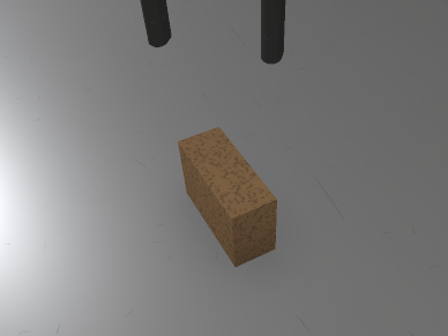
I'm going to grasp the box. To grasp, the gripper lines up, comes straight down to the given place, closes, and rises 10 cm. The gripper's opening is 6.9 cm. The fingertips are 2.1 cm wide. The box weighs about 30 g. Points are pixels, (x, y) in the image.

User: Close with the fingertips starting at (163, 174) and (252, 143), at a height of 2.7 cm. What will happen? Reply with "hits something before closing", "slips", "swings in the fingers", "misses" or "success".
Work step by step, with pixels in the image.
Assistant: Way in: clear.
The fingers overlap it by 2.2 cm from their tips.
Width at the pads: 3.0 cm
Once gripped, the pads press on it head-on.
Weight: about 30 g
Center of mass: (227, 195), 3.5 cm horizontally from the middle of where it's gripped
The pads can hold that.
Answer: success
